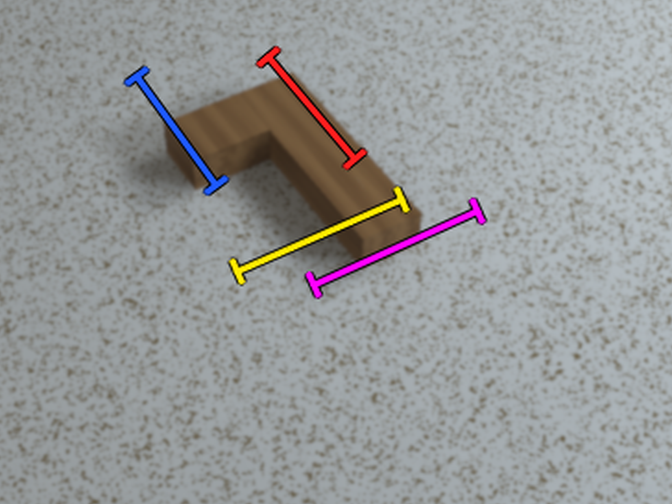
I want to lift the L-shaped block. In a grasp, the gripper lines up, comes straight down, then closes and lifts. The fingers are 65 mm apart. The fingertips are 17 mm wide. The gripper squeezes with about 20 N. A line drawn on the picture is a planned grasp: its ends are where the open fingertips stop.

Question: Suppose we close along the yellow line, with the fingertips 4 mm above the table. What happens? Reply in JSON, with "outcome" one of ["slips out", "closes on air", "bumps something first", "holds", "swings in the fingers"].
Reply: {"outcome": "holds"}
